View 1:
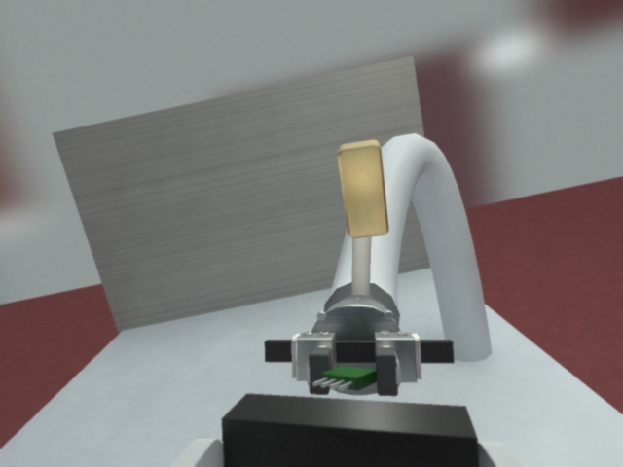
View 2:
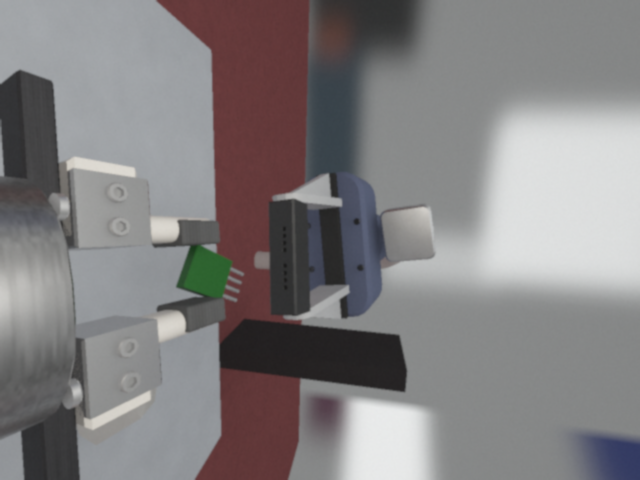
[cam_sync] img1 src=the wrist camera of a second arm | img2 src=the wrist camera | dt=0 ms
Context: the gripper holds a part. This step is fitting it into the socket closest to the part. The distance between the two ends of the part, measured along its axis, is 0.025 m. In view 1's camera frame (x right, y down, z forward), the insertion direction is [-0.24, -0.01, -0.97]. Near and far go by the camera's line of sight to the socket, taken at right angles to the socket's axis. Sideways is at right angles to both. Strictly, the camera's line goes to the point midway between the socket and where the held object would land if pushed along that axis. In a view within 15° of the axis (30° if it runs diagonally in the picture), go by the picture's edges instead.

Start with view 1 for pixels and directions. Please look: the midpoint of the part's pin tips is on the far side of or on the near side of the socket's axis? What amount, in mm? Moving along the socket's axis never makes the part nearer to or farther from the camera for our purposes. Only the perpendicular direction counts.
4.6 mm to the far side

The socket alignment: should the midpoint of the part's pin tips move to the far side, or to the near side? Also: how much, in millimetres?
4.6 mm to the near side

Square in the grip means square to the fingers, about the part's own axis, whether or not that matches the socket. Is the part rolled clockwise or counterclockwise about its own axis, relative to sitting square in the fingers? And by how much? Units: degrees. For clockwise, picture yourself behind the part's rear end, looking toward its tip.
1° counterclockwise

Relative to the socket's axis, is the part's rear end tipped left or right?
right

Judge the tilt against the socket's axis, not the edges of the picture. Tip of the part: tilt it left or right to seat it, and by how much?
Right by 22°

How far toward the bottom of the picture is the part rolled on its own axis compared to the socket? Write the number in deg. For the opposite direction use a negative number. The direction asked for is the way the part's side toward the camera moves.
-1
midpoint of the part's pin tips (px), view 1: [326, 386]
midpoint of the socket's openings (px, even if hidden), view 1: [314, 416]
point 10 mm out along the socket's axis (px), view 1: [321, 401]
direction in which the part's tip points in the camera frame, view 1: [-0.57, -0.12, -0.81]
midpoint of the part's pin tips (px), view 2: [239, 287]
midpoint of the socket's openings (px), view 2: [284, 276]
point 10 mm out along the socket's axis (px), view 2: [274, 277]
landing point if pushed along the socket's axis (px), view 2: [278, 282]
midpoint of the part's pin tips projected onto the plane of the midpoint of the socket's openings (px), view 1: [304, 429]
